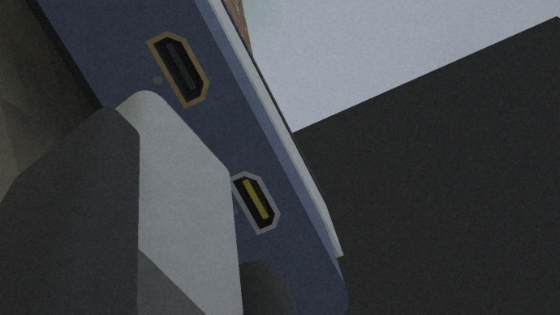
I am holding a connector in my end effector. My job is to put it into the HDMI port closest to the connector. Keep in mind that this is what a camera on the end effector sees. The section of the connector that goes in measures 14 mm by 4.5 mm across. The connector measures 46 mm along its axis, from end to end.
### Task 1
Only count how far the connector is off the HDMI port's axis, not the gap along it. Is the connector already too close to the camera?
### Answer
Yes
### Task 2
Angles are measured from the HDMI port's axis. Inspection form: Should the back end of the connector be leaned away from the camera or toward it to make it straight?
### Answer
The back end should be leaned 2° away from the camera.
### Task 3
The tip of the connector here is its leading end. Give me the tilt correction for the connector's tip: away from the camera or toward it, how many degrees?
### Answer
Toward the camera, 2°
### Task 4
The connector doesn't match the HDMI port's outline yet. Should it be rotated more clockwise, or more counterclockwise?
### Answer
It should be rotated more clockwise.
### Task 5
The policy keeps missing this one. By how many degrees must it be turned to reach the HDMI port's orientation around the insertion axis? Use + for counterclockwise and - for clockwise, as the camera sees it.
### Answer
-13°
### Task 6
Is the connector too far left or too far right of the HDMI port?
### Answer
left
